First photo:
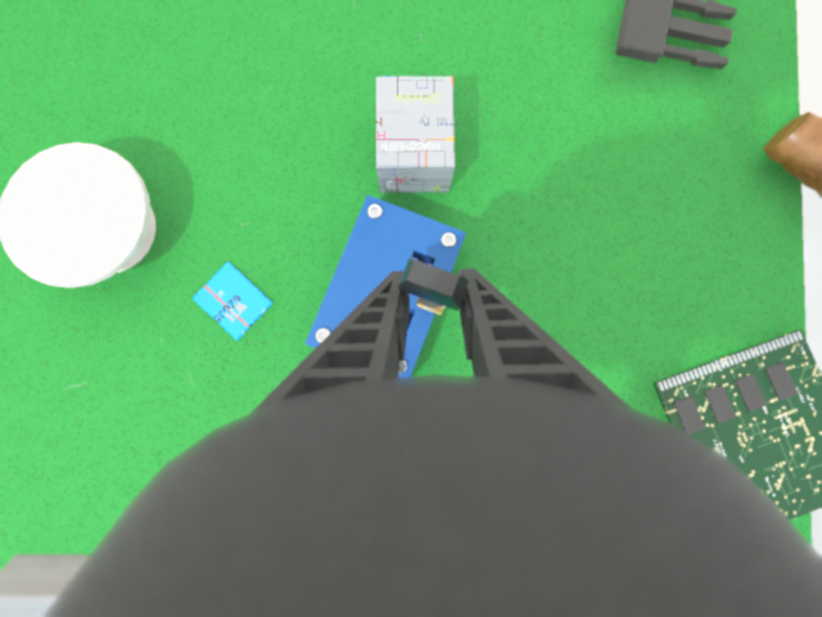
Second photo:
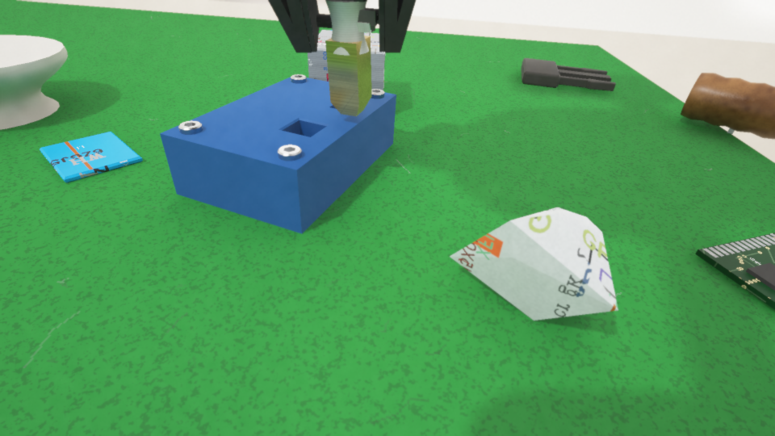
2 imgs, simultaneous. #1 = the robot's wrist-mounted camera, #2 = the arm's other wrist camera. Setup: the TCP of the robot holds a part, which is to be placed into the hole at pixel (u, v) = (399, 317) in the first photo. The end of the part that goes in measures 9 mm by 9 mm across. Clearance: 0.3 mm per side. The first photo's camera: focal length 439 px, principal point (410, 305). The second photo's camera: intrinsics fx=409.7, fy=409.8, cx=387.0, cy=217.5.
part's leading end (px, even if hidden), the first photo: (433, 300)
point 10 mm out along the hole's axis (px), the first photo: (398, 315)
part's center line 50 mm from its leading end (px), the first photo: (433, 283)
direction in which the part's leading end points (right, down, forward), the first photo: [0.06, 0.09, 0.99]
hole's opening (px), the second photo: (304, 127)
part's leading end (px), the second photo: (352, 112)
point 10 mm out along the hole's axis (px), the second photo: (302, 92)
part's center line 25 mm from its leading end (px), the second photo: (347, 20)
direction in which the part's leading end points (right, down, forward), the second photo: [0.00, 0.81, 0.59]
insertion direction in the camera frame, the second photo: [-0.06, 0.82, 0.57]
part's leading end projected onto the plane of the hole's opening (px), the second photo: (352, 121)
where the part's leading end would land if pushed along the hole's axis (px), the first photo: (433, 301)
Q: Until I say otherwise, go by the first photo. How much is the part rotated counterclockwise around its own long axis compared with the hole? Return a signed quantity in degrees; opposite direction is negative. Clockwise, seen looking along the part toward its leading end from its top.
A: 1
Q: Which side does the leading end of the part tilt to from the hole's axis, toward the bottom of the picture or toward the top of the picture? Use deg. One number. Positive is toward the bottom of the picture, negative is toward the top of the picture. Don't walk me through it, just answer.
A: -1
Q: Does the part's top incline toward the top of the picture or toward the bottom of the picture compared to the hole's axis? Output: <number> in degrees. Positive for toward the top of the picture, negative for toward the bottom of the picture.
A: -1
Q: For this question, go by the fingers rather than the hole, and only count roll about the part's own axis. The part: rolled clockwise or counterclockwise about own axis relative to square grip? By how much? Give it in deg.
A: clockwise, 22°
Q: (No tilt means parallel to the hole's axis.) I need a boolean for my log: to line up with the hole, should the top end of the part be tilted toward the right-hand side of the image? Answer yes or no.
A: yes
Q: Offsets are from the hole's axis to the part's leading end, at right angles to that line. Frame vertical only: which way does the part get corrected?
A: Toward the bottom
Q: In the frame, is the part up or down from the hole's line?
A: It's up from the line in the frame.
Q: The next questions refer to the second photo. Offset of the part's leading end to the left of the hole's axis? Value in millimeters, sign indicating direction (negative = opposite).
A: -14.0
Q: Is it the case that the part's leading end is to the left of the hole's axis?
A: no
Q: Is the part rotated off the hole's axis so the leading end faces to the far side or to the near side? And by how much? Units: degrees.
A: far side, 1°
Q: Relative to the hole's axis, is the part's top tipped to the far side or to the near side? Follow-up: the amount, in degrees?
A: near side, 1°
